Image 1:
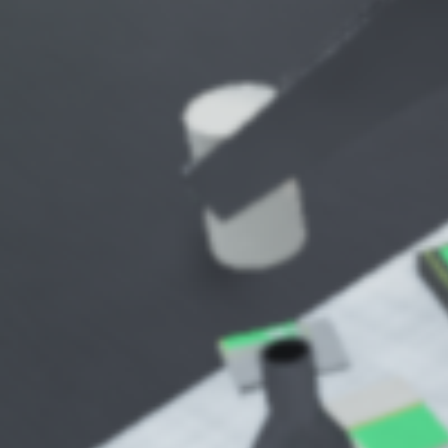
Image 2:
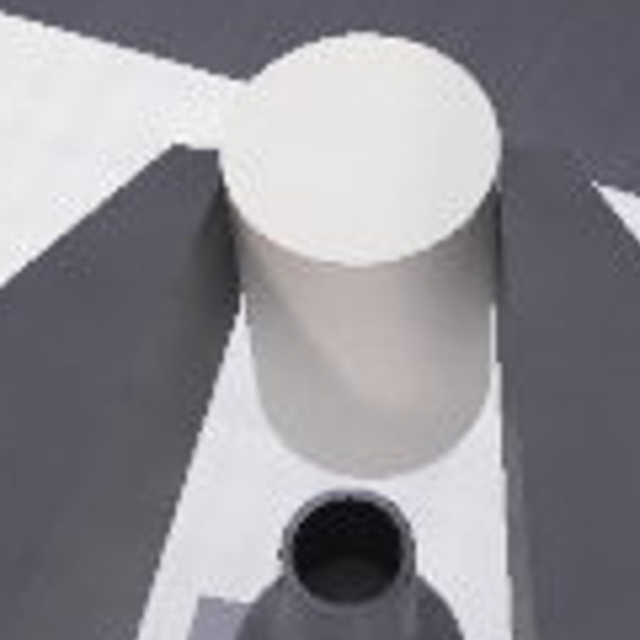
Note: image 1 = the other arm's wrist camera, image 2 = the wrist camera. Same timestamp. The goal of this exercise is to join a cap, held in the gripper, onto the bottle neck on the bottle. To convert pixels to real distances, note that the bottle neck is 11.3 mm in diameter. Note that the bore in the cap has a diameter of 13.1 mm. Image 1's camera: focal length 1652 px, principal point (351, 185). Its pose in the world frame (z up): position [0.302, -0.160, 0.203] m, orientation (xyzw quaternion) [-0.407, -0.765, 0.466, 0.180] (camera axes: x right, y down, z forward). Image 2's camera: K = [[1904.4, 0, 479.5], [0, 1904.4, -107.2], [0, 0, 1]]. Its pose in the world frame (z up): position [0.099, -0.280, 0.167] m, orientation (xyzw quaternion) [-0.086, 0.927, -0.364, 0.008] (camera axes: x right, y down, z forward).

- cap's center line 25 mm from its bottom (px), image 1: (237, 128)
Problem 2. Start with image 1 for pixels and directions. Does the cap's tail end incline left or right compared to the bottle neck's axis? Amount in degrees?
left, 1°
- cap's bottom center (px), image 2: (374, 370)
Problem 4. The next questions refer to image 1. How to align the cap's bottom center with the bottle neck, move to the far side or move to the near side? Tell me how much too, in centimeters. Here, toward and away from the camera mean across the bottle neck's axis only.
near side, 0.4 cm
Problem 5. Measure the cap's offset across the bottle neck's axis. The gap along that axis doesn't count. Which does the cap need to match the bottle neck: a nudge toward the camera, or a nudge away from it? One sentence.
It needs a nudge toward the camera.
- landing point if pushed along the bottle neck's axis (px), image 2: (372, 509)
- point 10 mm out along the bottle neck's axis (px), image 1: (279, 308)
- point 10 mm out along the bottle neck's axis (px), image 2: (347, 496)
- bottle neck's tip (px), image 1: (285, 351)
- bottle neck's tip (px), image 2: (347, 550)
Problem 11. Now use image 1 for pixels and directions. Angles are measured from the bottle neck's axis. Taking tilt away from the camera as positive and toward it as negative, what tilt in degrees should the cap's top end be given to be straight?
+2°
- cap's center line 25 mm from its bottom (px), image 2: (362, 179)
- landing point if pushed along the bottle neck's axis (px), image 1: (274, 341)
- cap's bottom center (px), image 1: (258, 241)
